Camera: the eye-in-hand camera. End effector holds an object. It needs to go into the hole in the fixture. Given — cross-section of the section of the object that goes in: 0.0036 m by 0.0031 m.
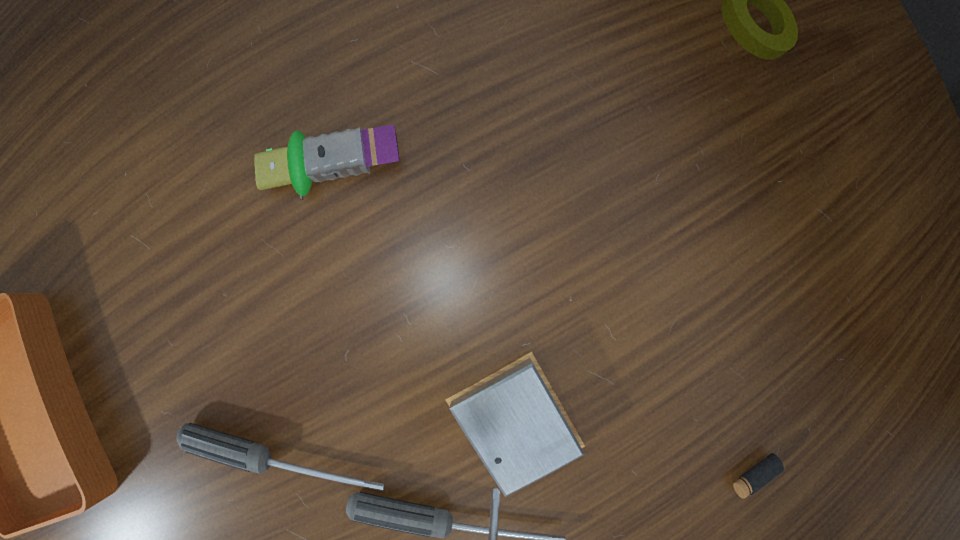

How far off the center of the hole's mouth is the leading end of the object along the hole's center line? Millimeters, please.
14.6 mm
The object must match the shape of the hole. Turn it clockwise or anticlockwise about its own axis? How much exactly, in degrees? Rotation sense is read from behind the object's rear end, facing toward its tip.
Hard to tell from this view: probably between 17 deg clockwise and 18 deg anticlockwise. I'd look again from closer, or from another side.
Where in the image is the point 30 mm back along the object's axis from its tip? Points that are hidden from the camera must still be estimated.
(493, 526)
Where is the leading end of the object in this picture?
(495, 491)
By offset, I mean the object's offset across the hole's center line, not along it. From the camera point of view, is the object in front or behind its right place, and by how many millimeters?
Behind, 9.3 mm
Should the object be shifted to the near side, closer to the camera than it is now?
Yes
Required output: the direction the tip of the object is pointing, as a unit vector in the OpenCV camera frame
[0.06, -0.04, 1.00]
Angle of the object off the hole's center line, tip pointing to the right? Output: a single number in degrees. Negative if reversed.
4
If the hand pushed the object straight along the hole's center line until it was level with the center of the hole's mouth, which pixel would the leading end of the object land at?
(494, 478)
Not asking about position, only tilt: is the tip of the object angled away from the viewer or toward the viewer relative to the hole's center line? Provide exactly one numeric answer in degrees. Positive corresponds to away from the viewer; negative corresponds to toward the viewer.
-2
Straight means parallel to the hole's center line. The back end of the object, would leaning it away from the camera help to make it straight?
No
